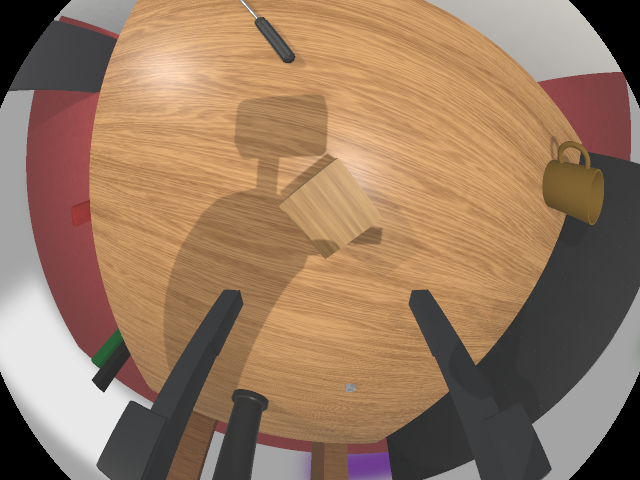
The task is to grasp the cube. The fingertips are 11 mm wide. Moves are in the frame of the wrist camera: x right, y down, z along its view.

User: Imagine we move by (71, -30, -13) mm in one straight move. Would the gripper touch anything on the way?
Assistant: No

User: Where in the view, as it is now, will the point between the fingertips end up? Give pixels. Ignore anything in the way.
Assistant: (447, 250)

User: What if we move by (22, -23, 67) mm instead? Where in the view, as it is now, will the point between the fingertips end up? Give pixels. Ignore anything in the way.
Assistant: (348, 254)

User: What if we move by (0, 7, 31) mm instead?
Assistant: (324, 297)

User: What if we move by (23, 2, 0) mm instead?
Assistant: (363, 303)

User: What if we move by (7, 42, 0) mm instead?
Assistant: (336, 359)

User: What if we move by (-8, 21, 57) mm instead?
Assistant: (314, 305)

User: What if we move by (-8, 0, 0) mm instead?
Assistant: (313, 300)

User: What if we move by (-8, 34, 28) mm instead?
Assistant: (313, 332)

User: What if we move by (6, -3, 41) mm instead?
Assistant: (331, 282)
